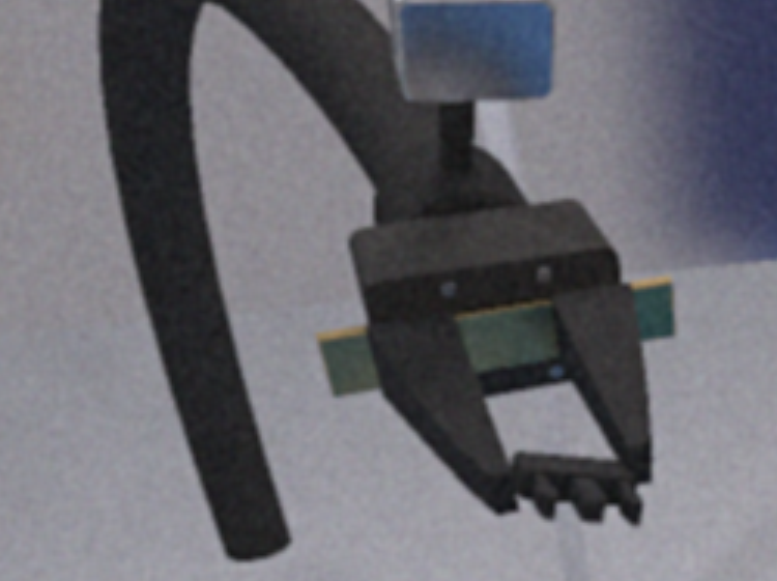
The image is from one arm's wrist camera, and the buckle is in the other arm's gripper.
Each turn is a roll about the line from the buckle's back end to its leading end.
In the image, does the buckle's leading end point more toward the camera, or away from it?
toward
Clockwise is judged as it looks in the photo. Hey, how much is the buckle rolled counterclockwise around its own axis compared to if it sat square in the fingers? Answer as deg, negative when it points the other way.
-17
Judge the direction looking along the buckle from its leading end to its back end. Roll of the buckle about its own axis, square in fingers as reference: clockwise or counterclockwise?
clockwise
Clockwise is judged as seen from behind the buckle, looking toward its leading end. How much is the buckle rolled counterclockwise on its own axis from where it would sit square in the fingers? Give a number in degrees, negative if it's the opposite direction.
17
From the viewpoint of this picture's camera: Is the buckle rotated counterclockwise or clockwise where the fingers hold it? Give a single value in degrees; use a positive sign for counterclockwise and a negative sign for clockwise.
-17
